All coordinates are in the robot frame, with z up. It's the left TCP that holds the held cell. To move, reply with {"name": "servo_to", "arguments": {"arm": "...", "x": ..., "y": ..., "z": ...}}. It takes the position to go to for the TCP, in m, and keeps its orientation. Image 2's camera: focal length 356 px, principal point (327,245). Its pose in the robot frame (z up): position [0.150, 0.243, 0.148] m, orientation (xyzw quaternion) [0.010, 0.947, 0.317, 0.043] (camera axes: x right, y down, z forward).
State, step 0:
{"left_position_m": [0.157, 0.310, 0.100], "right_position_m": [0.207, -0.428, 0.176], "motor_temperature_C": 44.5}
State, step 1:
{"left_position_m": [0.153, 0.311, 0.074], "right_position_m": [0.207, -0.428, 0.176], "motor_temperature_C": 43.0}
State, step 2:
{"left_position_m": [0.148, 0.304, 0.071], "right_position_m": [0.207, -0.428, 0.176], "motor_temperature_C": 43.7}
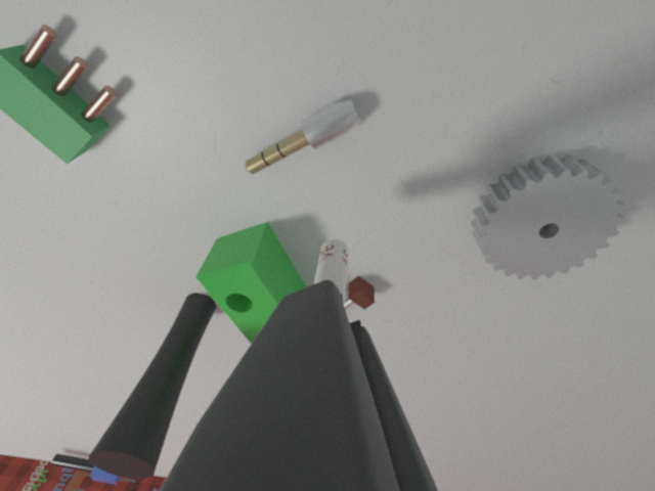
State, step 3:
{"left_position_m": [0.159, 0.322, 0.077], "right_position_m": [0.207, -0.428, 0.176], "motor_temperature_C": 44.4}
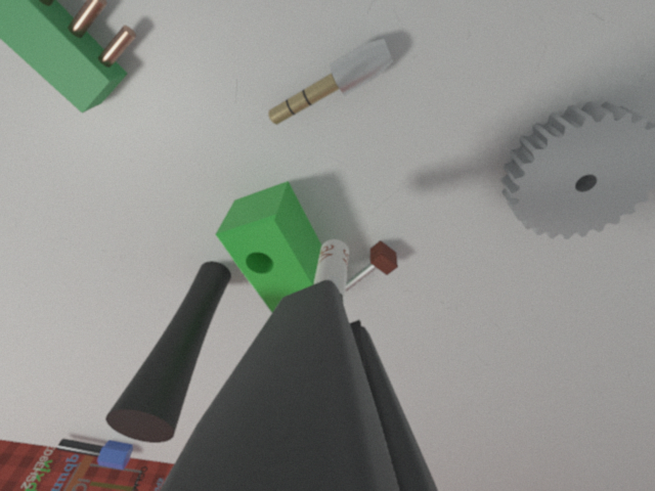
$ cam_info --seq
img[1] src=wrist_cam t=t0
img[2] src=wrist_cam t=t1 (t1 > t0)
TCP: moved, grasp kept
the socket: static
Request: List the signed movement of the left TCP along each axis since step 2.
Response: [0.011, 0.018, 0.006]
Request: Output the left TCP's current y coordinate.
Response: 0.322 m
